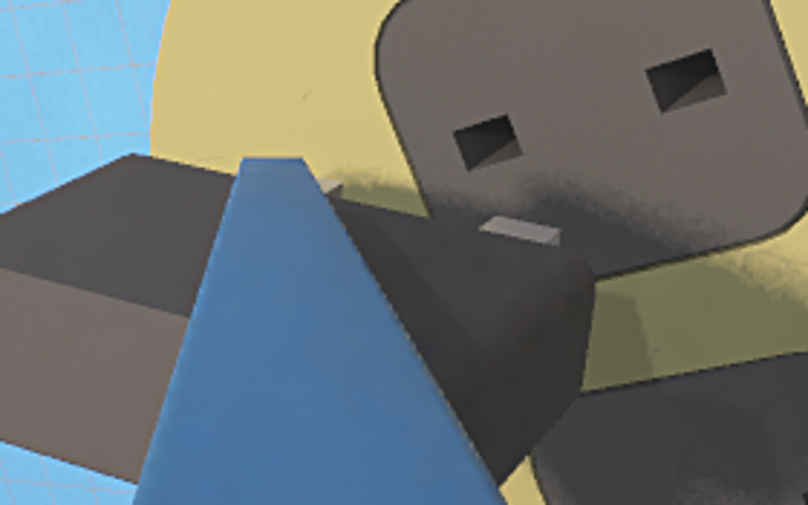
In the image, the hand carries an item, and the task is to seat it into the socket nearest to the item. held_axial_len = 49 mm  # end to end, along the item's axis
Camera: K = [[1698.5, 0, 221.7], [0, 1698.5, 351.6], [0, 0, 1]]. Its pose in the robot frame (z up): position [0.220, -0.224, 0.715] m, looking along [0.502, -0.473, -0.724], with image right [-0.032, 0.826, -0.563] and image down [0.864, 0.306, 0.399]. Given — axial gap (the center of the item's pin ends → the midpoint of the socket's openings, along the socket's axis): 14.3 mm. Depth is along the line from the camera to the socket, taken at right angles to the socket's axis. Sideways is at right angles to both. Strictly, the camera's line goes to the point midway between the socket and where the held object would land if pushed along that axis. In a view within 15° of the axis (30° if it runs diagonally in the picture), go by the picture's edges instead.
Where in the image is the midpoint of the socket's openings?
[582, 113]

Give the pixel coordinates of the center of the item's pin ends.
[417, 217]

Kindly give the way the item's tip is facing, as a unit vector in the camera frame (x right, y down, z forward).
[0.48, -0.34, 0.80]

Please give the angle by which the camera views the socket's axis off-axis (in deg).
29°

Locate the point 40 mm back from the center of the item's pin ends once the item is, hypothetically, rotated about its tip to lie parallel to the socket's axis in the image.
[173, 391]

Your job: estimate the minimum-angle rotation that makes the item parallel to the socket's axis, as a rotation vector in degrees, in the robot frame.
[5, 5, 0]

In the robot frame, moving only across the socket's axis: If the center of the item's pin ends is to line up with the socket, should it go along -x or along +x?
-x

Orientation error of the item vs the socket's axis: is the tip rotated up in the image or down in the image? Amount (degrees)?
0°

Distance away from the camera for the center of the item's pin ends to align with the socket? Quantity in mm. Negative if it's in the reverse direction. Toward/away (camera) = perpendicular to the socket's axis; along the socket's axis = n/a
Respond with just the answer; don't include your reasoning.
-12

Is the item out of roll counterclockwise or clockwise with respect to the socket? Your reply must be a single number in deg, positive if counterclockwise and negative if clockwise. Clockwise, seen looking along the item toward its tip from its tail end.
-28

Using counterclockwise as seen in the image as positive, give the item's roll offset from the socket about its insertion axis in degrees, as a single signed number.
-28

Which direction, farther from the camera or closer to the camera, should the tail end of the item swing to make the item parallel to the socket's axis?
farther

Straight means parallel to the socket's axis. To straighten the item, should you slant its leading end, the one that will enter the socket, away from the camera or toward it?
toward

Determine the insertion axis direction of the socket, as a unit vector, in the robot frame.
[0.00, 0.00, -1.00]

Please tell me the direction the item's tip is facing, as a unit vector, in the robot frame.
[0.09, -0.09, -0.99]

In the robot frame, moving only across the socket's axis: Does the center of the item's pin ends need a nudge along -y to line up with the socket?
no
